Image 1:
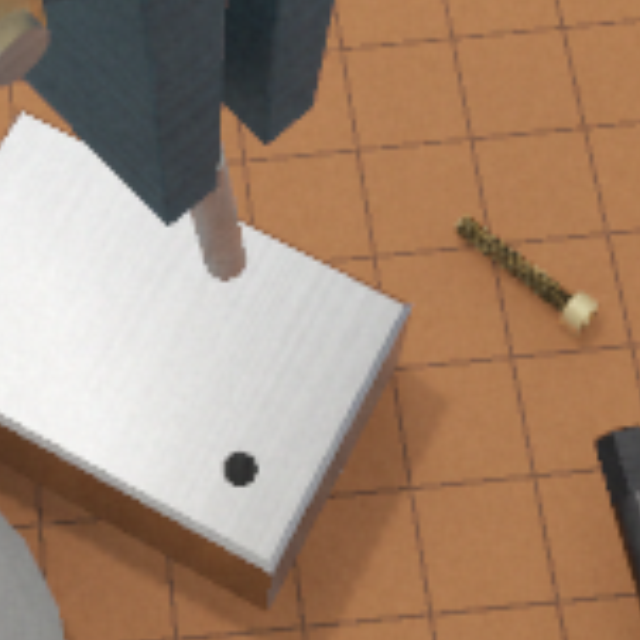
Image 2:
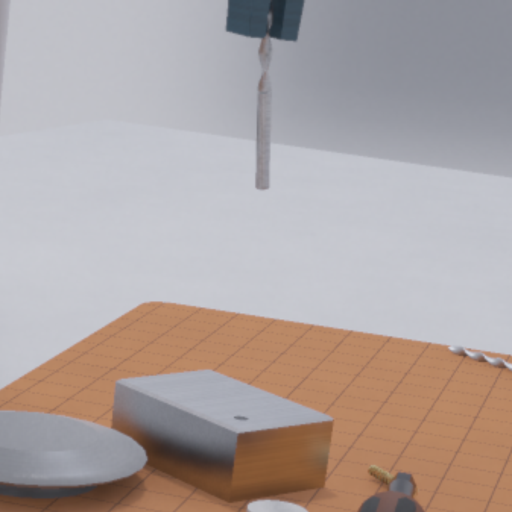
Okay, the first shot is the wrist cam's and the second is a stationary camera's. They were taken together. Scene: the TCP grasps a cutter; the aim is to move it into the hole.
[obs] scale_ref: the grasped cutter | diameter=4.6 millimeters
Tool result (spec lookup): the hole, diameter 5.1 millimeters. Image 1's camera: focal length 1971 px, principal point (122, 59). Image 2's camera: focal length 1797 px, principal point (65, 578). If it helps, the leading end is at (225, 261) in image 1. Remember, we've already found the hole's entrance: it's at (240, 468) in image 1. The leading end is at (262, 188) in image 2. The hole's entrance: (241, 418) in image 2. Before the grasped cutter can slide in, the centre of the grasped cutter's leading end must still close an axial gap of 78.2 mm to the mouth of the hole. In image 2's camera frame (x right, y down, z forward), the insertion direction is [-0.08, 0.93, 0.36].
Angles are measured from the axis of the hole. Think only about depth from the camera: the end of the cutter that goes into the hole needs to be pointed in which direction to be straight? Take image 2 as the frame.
Toward the camera
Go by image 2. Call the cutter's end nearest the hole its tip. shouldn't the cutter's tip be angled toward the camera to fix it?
yes
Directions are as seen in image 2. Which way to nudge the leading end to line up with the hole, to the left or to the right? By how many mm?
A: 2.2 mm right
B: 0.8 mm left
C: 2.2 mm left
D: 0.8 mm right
A
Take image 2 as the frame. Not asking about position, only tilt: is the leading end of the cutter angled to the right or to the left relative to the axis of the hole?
right
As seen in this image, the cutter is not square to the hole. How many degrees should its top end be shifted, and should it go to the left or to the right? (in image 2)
5.5 degrees, to the right
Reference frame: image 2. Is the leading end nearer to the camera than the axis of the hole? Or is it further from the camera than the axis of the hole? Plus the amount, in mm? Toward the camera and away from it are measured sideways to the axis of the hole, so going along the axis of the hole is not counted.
further, 0.9 mm
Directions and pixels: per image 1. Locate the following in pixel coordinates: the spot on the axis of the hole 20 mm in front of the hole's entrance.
(241, 426)
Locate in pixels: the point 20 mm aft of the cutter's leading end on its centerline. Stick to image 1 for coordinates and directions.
(210, 197)
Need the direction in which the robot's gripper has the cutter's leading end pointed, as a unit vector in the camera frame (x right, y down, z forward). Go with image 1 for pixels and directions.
[0.12, 0.41, 0.91]
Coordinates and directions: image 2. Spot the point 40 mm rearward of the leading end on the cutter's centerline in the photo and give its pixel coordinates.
(265, 63)
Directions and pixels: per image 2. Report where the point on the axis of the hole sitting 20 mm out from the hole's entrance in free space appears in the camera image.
(247, 361)
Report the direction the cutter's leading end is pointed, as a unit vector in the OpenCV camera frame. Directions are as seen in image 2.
[0.02, 0.92, 0.38]
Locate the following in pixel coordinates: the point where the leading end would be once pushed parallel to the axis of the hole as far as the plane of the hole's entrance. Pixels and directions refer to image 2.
(234, 416)
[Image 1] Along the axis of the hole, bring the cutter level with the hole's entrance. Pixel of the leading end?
(223, 467)
